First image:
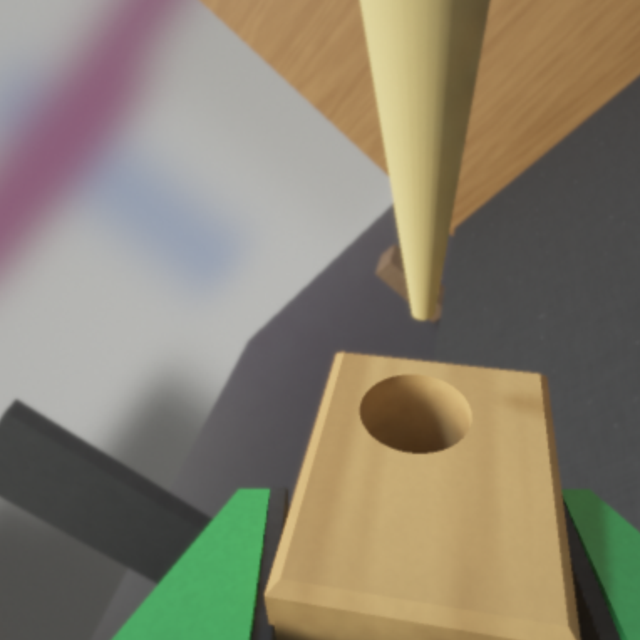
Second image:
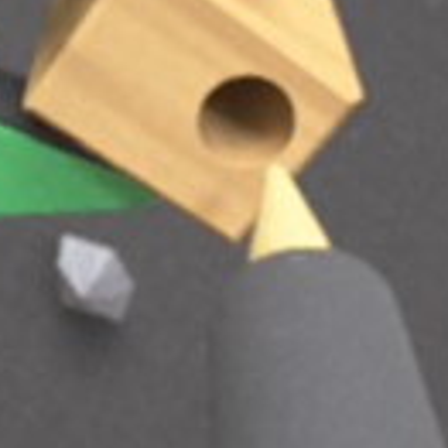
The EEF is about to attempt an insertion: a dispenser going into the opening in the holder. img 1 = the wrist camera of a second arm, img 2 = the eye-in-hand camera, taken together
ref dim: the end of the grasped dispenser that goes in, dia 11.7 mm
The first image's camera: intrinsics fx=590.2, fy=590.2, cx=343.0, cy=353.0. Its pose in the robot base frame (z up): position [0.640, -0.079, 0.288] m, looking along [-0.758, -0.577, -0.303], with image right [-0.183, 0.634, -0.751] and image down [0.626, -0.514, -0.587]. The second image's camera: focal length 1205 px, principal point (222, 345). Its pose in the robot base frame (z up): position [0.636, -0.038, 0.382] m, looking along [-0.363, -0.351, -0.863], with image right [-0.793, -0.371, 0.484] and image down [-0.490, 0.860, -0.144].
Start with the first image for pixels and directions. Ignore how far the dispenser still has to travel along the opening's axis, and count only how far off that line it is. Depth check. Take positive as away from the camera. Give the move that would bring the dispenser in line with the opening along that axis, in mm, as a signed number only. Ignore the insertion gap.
-3
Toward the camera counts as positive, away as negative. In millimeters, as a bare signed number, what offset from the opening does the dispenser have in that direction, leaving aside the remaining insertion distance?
-3
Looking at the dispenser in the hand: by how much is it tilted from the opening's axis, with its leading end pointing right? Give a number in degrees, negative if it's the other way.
4
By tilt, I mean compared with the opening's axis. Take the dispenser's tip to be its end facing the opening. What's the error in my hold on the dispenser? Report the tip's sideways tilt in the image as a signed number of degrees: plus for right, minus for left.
4°
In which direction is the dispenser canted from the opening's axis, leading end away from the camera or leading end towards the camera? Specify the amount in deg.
away, 4°
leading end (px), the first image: (423, 312)
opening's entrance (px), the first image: (415, 411)
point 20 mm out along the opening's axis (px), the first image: (430, 252)
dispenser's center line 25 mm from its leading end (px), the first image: (425, 52)
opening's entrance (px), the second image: (246, 121)
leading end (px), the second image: (274, 174)
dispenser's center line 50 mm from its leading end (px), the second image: (312, 392)
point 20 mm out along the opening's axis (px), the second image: (255, 194)
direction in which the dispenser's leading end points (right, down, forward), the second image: [-0.02, -0.48, 0.88]
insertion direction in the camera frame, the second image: [-0.03, -0.56, 0.83]
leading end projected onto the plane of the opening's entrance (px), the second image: (268, 135)
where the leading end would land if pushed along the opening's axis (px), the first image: (416, 390)
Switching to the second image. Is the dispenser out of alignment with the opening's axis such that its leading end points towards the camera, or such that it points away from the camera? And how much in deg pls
away, 5°
